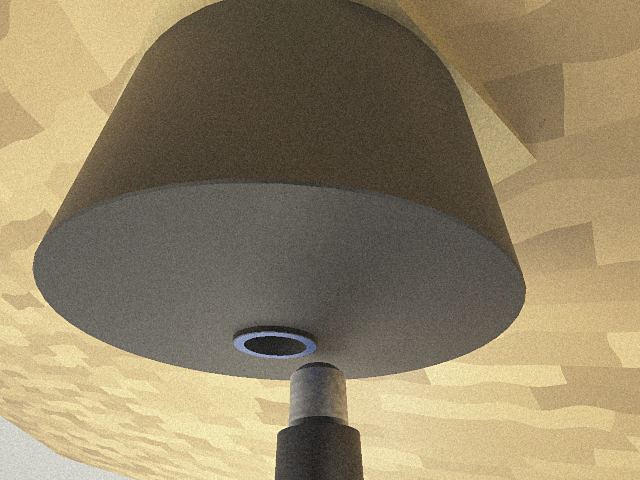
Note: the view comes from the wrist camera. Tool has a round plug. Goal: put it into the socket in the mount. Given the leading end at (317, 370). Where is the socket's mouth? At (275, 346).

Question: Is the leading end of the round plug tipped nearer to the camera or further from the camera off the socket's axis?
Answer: Further
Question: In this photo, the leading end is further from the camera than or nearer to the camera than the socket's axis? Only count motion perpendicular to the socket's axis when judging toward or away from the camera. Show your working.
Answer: Leading end at (317, 370), socket at (275, 346)
Gap along the axis ≈ 2.0 mm
Pushed straight in, it lands at (318, 361)
Its miss has a component of 13.5 px further from the camera
Scale that way ≈ 1.3 px/mm
Offset = 13.5 / 1.3 = 10.4 mm
Final answer: Further
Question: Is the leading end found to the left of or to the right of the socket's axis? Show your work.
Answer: Leading end at (317, 370), socket at (275, 346)
Gap along the axis ≈ 2.0 mm
Pushed straight in, it lands at (318, 361)
Its miss has a component of 43.2 px to the right
Scale that way ≈ 4.4 px/mm
Offset = 43.2 / 4.4 = 9.8 mm
Final answer: Right
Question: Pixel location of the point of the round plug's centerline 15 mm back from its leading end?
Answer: (318, 440)
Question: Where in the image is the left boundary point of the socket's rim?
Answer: (244, 345)
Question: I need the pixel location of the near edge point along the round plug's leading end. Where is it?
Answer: (319, 362)
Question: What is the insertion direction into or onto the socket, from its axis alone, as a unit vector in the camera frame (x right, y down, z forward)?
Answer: [0.01, -0.83, 0.56]
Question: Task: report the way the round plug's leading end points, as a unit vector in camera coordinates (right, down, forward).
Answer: [-0.01, -0.73, 0.68]
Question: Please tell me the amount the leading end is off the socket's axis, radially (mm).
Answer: 14.3
